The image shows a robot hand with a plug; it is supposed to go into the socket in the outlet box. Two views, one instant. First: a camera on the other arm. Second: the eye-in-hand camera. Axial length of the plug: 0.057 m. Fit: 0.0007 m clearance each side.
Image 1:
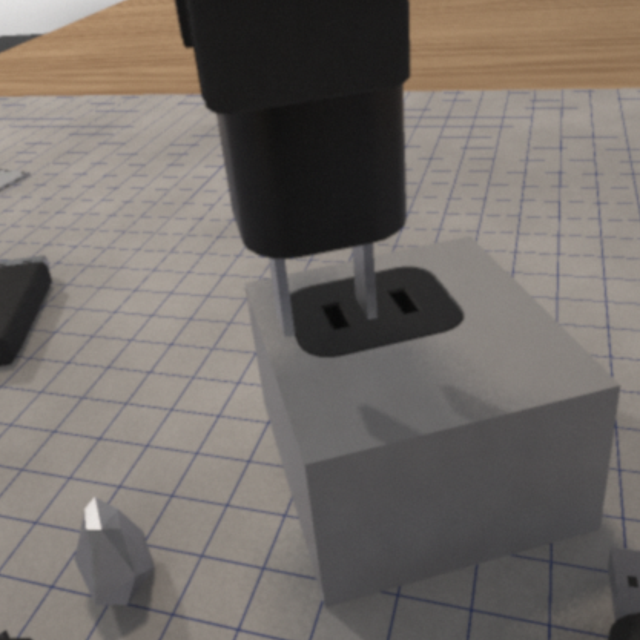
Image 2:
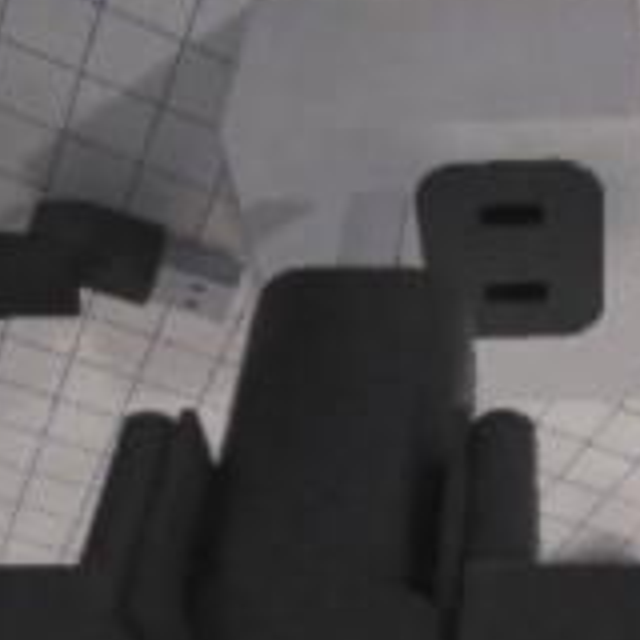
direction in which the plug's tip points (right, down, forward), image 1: [0.09, 0.85, 0.52]
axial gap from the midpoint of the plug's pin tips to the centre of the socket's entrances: 9.7 mm
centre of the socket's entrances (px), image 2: [513, 256]
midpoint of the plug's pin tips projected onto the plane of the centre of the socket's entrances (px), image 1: [331, 368]
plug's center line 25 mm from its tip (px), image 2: [363, 391]
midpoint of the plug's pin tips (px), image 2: [385, 239]
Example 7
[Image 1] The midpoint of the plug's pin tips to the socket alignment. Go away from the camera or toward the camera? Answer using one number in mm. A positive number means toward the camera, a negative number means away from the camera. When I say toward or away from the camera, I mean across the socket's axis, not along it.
-16.6
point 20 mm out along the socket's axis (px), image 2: [513, 364]
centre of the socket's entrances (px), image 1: [370, 307]
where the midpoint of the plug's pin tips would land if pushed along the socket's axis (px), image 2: [391, 189]
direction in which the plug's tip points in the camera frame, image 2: [0.00, -0.76, 0.65]
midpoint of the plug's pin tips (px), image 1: [326, 317]
